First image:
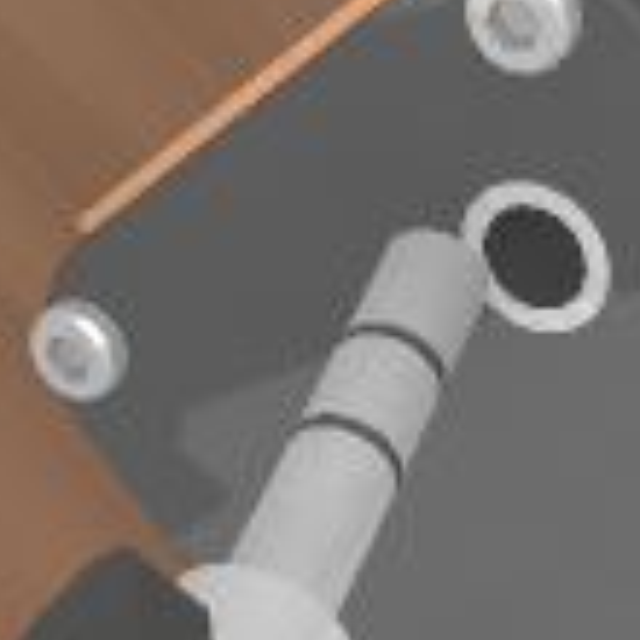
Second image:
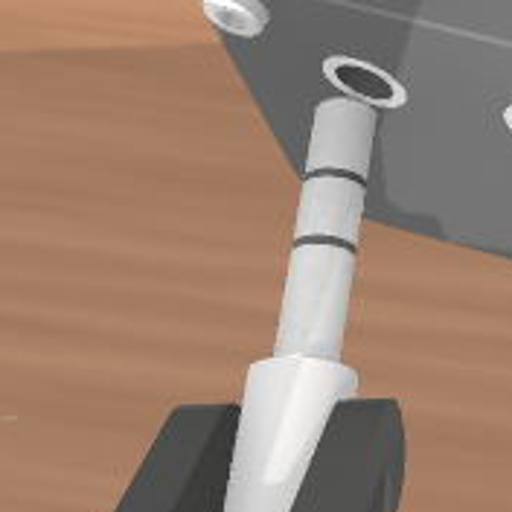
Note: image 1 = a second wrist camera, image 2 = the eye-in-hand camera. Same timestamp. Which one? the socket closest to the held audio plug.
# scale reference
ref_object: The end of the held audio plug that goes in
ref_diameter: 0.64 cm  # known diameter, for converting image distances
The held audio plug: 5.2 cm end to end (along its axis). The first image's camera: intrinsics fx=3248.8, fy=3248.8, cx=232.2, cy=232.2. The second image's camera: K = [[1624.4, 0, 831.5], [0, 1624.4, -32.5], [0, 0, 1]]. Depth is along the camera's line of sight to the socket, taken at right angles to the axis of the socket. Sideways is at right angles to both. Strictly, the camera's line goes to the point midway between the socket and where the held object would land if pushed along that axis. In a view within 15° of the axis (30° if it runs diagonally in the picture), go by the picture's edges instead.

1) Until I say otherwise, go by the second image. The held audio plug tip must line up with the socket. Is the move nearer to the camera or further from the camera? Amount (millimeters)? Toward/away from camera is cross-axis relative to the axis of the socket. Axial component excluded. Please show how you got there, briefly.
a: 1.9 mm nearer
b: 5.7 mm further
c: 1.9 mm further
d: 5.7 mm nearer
The second image: tip at (347, 104), socket at (364, 82)
The first image: tip at (442, 260), socket at (534, 257)
Let g be the gap along the axis, d the offset away from the second image's camera, and s the offset to the right in the second image
s ≈ -0.5 mm
In the second image it looks 3.0 mm out along the axis: 0.91 g + 0.41 d = 3.0
In the first image it looks -3.5 mm across the axis (down is positive): -0.54 d + 0.84 s = -3.5
Solving: g = 0.7 mm, d = 5.7 mm
Answer: d
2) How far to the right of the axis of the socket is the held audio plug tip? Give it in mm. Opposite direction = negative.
-0.5
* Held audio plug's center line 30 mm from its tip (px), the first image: (259, 636)
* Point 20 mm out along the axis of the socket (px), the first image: (363, 414)
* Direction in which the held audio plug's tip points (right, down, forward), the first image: [0.36, -0.64, 0.68]
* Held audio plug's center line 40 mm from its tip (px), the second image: (287, 475)
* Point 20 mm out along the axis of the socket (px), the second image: (278, 246)
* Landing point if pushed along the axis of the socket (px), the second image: (350, 99)
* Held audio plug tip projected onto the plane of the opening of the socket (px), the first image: (448, 255)
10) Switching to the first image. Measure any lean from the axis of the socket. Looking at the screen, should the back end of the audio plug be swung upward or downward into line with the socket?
upward
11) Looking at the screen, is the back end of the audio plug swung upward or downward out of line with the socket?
downward
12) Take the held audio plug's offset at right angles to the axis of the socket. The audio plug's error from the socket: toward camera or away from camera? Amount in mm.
Away from camera, 4.6 mm.
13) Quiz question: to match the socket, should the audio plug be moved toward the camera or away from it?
Toward it
